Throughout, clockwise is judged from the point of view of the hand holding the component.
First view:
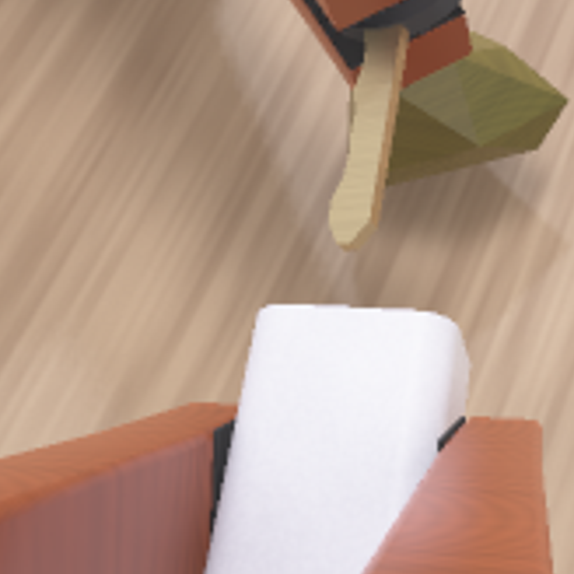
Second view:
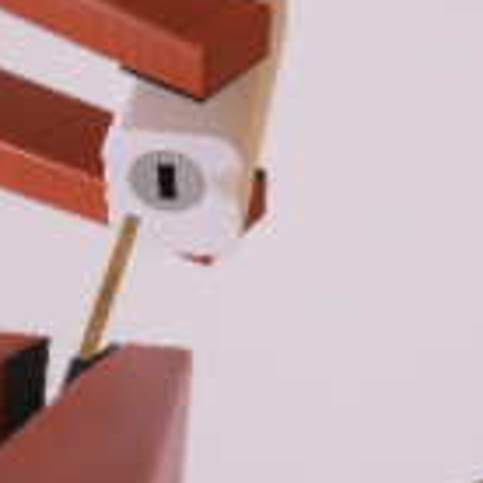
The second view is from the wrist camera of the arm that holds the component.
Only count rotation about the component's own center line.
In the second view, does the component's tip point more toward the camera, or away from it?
away
